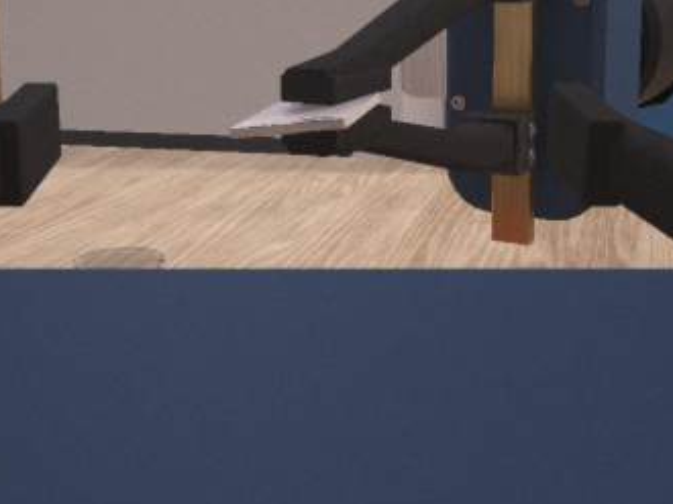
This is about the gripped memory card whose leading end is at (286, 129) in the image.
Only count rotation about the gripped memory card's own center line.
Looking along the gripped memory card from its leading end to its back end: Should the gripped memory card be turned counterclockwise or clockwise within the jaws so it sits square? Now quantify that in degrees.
Clockwise, 7 degrees
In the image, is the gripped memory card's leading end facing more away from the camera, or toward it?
Toward
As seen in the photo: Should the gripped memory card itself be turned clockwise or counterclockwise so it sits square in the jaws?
Clockwise
